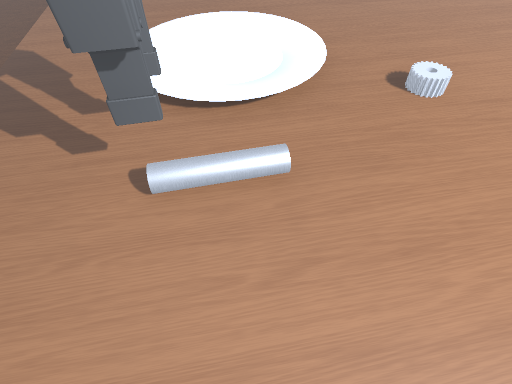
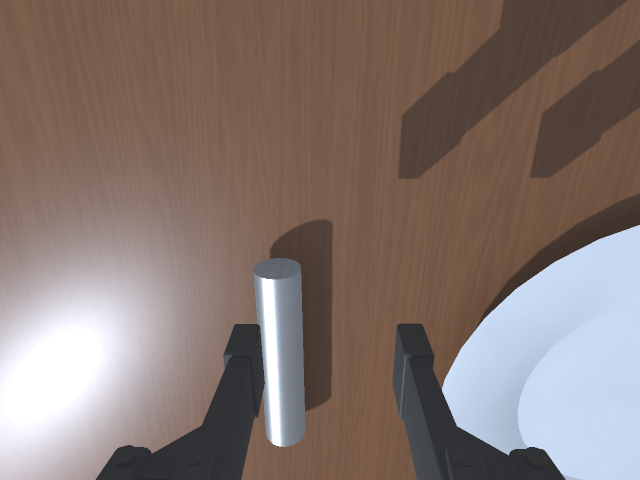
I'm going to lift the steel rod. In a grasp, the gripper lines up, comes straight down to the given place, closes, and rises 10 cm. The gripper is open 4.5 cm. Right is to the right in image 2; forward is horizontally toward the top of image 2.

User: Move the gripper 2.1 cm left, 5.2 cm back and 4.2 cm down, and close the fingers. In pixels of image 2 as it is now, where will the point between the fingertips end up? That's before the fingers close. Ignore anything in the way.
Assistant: (284, 384)

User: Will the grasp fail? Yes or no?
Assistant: Yes

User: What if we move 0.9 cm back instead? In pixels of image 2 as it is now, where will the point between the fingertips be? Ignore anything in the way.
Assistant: (328, 375)

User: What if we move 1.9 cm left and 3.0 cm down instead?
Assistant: (281, 307)
